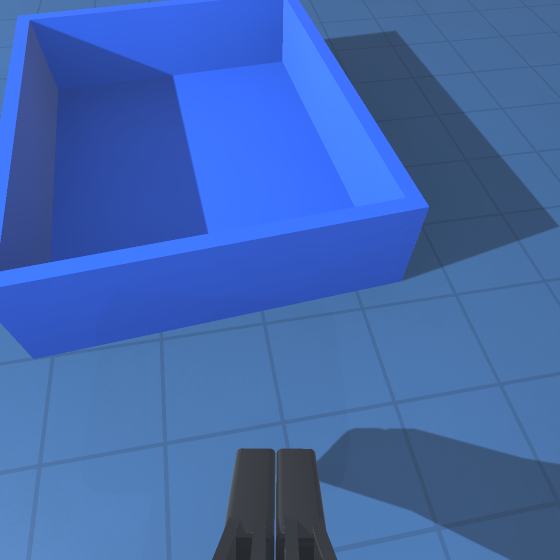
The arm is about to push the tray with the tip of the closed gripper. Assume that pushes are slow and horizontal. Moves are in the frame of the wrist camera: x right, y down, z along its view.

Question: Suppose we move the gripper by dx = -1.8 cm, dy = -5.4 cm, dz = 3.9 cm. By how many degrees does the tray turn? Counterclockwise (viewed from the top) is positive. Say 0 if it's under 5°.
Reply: 0

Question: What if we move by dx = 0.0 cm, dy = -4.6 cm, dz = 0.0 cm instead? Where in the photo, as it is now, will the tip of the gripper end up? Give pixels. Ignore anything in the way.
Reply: (275, 225)
